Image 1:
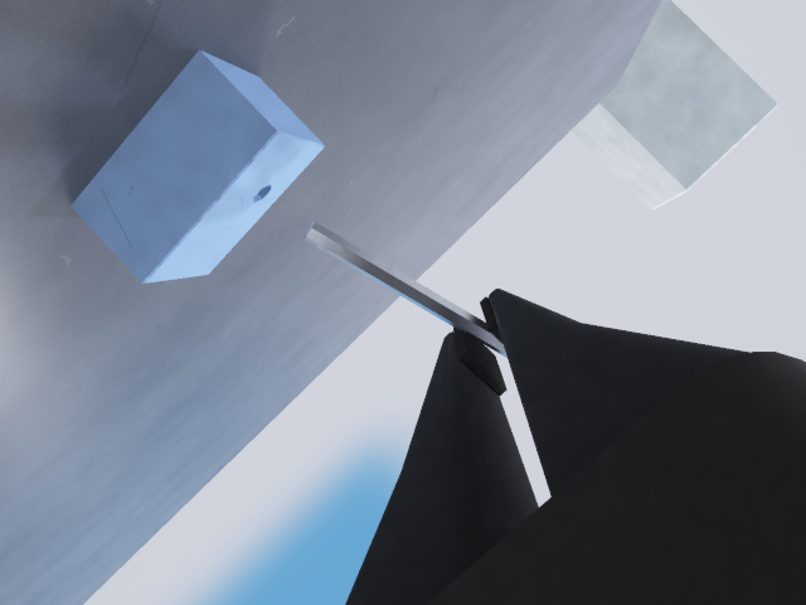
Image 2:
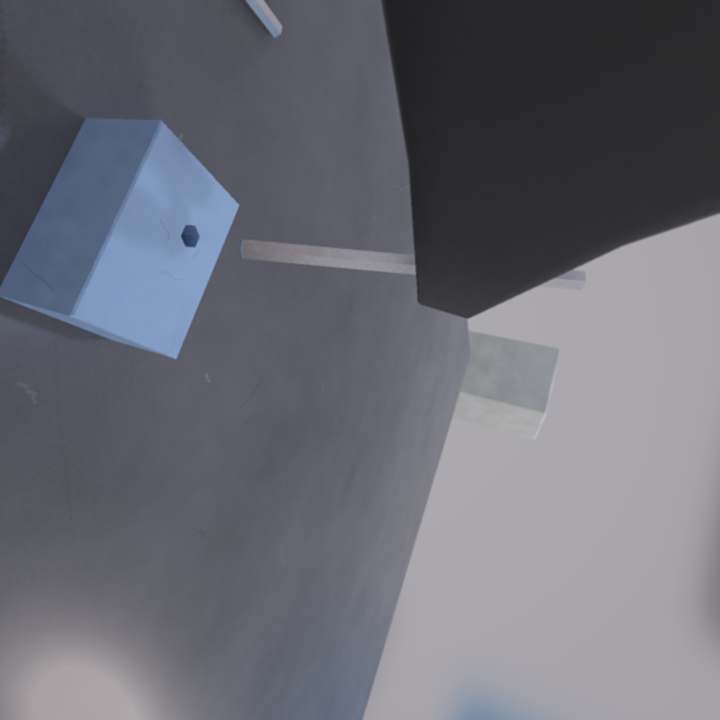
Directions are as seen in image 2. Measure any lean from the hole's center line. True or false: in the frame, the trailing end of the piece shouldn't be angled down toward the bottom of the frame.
False
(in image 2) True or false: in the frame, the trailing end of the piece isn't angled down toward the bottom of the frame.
True
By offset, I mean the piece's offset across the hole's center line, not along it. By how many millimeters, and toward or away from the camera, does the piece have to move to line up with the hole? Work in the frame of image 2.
3.6 mm toward the camera.
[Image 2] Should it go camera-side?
Yes.
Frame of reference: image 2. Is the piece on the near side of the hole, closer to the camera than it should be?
No
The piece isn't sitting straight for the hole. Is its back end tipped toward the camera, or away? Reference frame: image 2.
Away
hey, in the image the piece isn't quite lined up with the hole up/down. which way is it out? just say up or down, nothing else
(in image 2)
down
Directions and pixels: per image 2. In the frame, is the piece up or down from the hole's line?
It's down from the line in the frame.
